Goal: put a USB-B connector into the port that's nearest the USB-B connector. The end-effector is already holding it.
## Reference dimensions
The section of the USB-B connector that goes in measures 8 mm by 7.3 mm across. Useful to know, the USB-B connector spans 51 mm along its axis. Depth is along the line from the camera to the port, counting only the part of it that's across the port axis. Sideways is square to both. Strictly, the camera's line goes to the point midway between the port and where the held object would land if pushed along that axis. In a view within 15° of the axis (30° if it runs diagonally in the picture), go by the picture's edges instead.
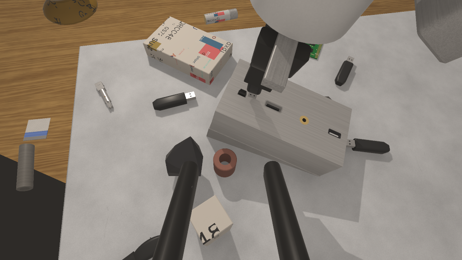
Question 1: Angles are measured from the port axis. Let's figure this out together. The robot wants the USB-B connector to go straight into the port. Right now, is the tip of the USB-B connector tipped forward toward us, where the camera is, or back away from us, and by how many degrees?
Back away from us, 9 degrees.
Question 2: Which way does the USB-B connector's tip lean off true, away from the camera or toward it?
Away
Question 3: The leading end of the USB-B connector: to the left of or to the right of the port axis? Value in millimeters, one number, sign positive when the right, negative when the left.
10
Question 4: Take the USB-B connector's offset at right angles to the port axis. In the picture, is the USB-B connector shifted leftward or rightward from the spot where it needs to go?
It's shifted rightward.
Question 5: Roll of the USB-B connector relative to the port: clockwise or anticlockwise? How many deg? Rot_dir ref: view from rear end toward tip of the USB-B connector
Hard to tell from this view: somewhere between 7 degrees clockwise and 28 degrees anticlockwise. A closer look or another angle would help.
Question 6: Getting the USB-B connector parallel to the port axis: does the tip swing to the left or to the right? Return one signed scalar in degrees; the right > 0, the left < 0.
-7
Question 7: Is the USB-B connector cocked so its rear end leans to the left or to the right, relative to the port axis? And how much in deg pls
7 degrees left
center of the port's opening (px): (242, 92)
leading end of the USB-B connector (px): (252, 94)
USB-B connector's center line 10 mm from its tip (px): (254, 89)
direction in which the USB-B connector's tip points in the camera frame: [-0.03, 0.31, 0.95]
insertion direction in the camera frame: [-0.20, 0.39, 0.90]
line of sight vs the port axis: 35 degrees
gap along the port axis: 4 mm
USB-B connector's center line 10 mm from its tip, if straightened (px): (256, 89)
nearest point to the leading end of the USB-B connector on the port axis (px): (243, 90)
